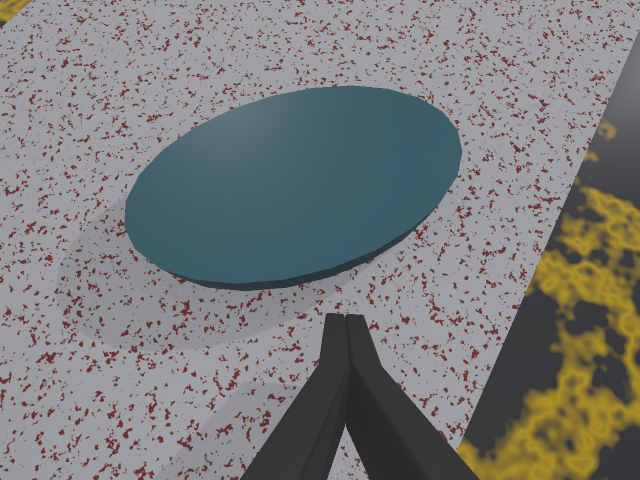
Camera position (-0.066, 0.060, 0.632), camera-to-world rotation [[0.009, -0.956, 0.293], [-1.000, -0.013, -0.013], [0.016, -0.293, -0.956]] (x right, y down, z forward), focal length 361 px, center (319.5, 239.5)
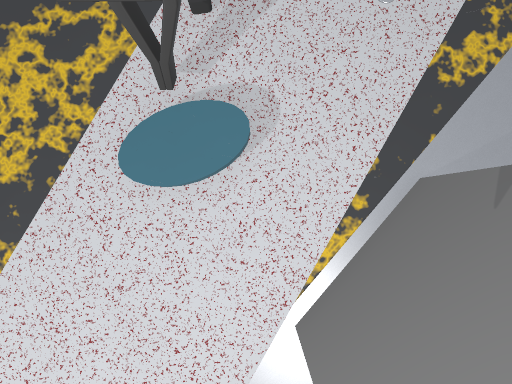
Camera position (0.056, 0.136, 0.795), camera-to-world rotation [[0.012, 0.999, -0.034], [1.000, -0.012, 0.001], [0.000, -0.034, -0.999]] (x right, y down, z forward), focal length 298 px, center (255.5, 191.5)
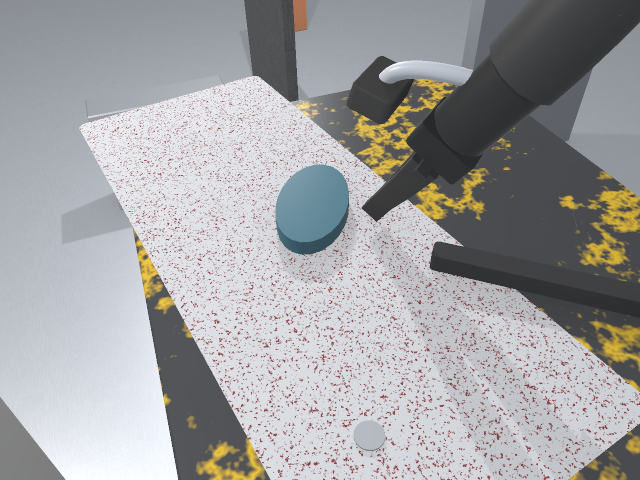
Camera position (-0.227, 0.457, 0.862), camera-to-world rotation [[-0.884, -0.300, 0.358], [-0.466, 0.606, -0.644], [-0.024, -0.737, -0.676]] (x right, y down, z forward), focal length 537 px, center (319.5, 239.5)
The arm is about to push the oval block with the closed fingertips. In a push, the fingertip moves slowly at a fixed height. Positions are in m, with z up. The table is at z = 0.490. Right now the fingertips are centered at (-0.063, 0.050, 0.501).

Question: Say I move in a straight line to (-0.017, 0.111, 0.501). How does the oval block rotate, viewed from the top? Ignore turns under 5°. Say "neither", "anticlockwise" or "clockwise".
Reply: clockwise

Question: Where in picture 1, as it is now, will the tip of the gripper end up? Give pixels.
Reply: (183, 214)

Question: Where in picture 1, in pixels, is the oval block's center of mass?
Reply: (300, 185)
